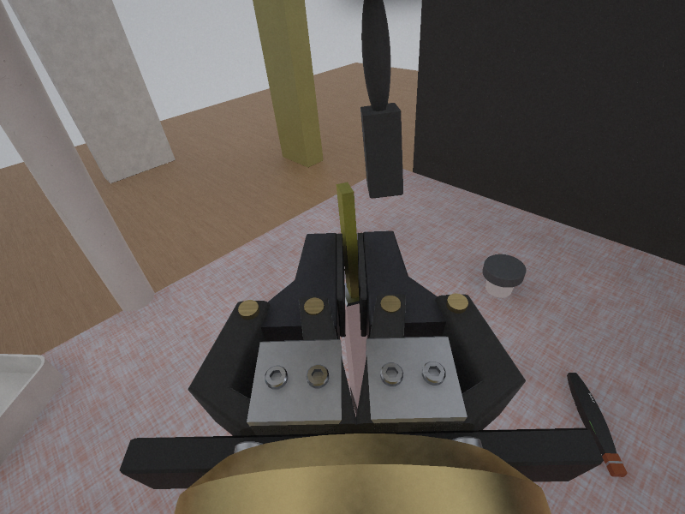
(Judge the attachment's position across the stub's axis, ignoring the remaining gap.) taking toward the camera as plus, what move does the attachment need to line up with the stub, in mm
-3.8 mm
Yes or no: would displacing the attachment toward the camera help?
No
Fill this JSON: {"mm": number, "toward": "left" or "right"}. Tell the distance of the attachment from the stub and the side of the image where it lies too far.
{"mm": 10.0, "toward": "right"}
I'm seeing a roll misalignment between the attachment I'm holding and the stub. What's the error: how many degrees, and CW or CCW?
14° CW
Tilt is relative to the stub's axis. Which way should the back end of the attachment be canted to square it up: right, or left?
It should be canted right.
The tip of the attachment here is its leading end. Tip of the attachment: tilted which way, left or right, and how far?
2° to the right
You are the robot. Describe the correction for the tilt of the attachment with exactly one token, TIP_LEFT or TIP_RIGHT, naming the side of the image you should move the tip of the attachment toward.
TIP_LEFT
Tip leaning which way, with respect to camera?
Toward the camera.
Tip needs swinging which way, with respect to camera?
Away from the camera.
